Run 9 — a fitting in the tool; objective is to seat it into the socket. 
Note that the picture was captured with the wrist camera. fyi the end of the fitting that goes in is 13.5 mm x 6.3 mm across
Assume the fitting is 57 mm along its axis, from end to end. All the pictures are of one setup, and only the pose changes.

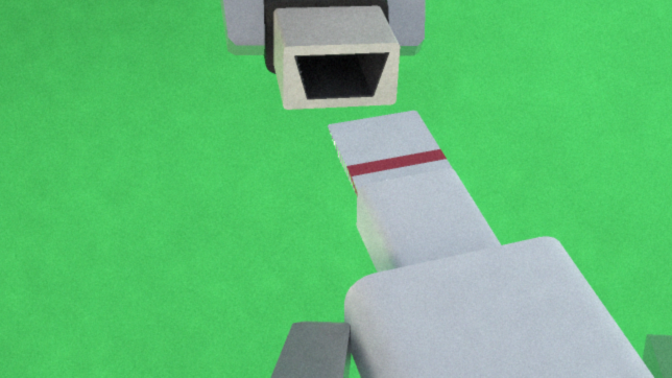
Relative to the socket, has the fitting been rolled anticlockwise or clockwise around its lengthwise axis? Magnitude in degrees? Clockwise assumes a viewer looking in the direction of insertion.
Anticlockwise, 3°

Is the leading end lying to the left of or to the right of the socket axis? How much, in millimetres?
Right, 1.3 mm

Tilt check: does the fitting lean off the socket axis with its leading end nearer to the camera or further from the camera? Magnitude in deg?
Nearer, 8°

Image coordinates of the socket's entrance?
(341, 76)

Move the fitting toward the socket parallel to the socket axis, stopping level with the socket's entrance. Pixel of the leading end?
(343, 58)

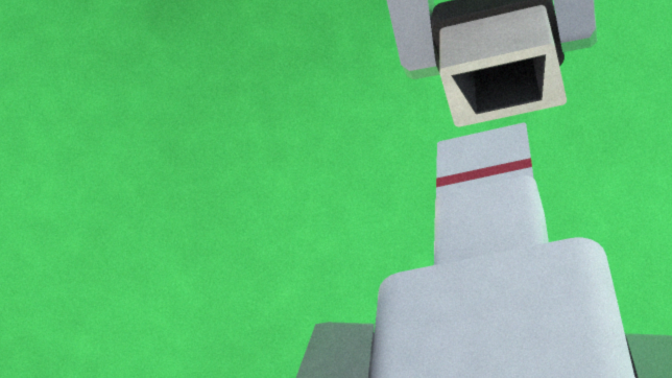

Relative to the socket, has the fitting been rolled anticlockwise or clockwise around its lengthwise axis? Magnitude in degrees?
Anticlockwise, 1°

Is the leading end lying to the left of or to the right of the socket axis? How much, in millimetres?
Left, 3.7 mm

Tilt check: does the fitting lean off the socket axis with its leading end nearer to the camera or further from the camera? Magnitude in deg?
0°

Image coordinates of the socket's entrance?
(503, 86)

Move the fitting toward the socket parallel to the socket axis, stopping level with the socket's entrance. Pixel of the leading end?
(481, 80)

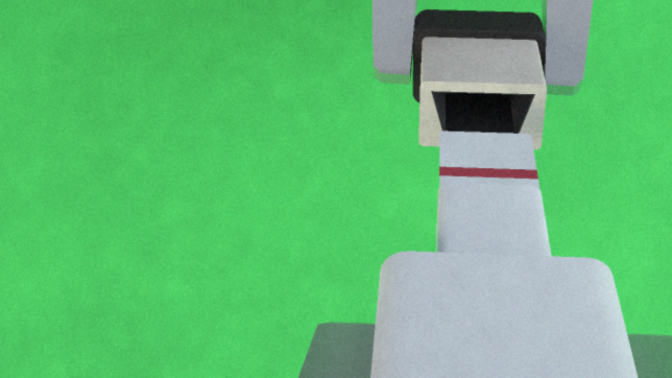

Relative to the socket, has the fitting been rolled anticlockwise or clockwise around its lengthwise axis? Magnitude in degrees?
0°

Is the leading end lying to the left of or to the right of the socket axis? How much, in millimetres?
0.0 mm

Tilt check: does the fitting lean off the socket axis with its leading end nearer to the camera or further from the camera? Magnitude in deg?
0°

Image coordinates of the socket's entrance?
(481, 115)

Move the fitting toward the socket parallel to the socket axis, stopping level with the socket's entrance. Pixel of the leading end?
(481, 115)

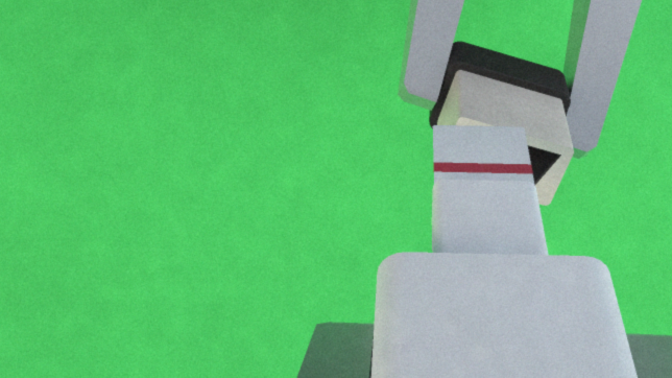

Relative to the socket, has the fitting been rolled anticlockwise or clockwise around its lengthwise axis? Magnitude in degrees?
Anticlockwise, 16°

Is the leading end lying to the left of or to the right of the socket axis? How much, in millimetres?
Left, 4.0 mm

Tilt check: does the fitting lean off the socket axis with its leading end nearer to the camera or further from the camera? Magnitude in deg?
Nearer, 1°

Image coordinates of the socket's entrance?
(505, 162)

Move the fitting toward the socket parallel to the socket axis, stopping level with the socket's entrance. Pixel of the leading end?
(474, 109)

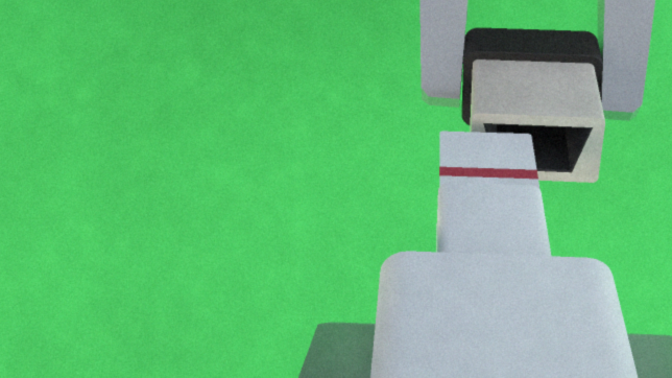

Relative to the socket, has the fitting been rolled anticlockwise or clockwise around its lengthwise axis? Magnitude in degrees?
Clockwise, 1°

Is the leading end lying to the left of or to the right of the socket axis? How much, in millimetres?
Left, 7.8 mm

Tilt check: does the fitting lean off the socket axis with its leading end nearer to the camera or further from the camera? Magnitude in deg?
Further, 3°

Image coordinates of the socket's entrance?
(535, 148)

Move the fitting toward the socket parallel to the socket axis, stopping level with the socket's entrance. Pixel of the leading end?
(484, 140)

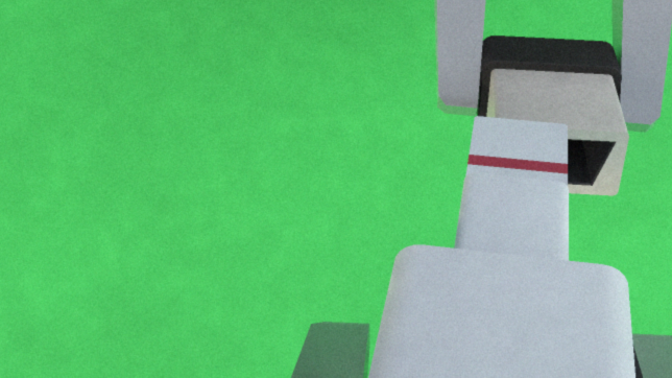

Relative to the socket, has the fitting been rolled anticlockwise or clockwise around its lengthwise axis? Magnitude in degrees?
Anticlockwise, 2°

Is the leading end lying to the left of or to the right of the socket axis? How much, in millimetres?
Left, 5.2 mm

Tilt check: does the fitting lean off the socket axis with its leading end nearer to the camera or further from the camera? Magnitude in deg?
Further, 2°

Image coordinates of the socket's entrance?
(557, 161)

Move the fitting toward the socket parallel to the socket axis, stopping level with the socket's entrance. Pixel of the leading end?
(518, 133)

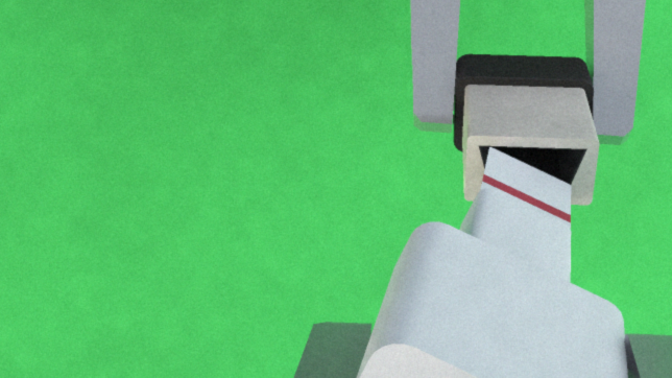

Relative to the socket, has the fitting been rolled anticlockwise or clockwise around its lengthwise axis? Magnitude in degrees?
Clockwise, 22°

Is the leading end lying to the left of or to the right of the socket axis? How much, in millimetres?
Left, 1.6 mm

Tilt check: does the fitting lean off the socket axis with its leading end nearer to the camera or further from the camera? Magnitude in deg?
Further, 9°

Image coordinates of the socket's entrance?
(530, 170)

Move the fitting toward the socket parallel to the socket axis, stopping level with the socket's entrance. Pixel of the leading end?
(520, 174)

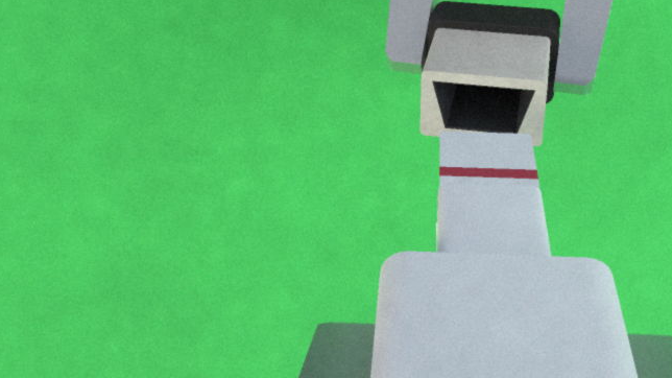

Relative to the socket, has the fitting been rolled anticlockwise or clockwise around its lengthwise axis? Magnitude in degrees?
0°

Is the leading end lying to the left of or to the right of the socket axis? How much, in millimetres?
Right, 1.4 mm

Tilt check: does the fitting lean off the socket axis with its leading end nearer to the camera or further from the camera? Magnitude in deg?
Further, 1°

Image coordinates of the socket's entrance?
(482, 108)

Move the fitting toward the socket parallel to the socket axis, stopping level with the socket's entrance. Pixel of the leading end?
(490, 114)
